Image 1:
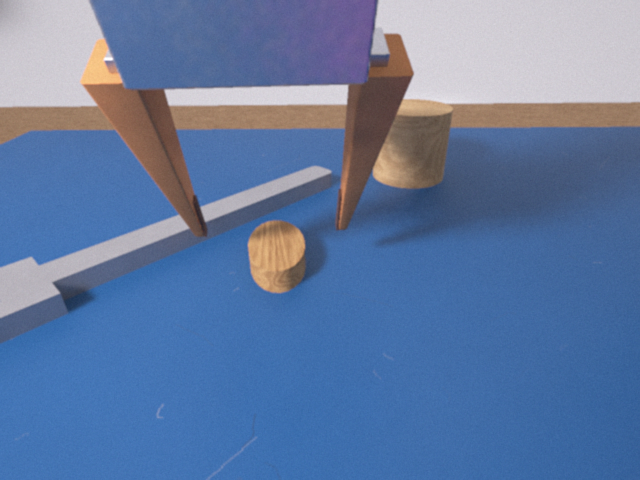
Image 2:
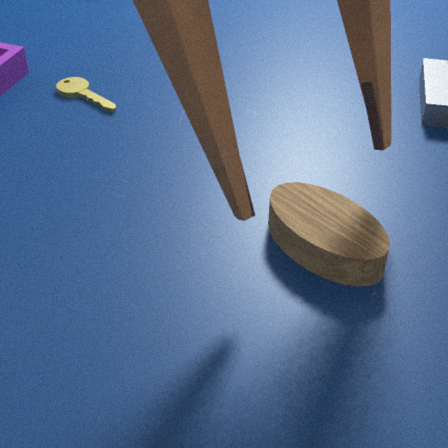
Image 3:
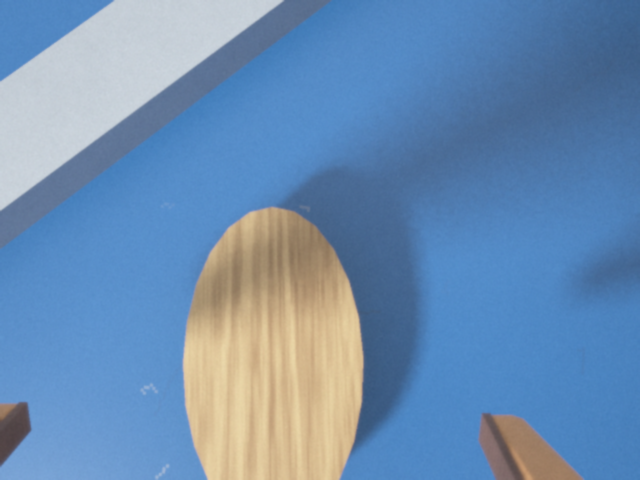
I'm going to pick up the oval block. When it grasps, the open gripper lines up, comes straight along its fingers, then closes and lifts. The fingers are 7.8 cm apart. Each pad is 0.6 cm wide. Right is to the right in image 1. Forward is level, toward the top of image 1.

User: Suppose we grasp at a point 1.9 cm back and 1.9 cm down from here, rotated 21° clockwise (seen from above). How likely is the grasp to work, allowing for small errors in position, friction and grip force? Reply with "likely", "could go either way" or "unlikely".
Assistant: unlikely
